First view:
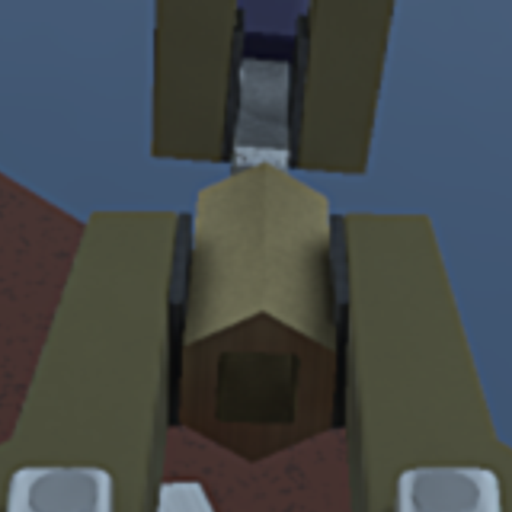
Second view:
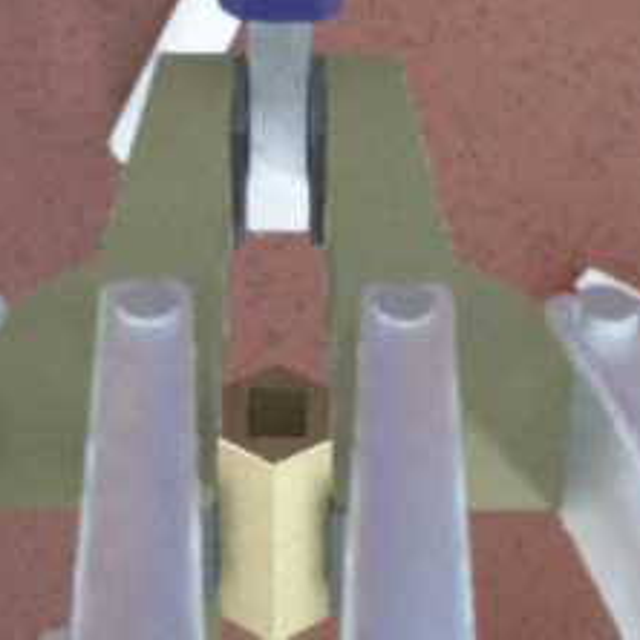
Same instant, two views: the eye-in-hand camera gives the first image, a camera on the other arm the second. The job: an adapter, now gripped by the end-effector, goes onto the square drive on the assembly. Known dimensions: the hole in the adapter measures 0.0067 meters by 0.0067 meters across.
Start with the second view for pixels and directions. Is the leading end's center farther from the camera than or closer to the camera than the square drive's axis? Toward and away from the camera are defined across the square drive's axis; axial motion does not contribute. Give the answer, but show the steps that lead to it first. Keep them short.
The second view: leading end at (276, 412), square drive at (277, 220)
The first view: leading end at (260, 226), square drive at (258, 179)
Let g be the gap along the axis, d the offset away from the second view's camera, and s the offset to the right in the second view
s ≈ 0.1 mm
In the second view it looks 20.3 mm out along the axis: 0.76 g - 0.66 d = 20.3
In the first view it looks 4.6 mm out along the axis: 0.44 g + 0.89 d + 0.05 s = 4.6
Solving: g = 21.8 mm, d = -5.6 mm
Final answer: Closer
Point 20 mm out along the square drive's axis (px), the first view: (254, 269)
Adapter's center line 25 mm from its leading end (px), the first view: (258, 368)
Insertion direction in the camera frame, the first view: [-0.03, -0.29, 0.96]
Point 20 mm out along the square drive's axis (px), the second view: (275, 359)
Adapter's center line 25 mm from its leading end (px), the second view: (276, 569)
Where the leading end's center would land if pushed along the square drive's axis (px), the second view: (277, 258)
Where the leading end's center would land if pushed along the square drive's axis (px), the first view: (264, 133)
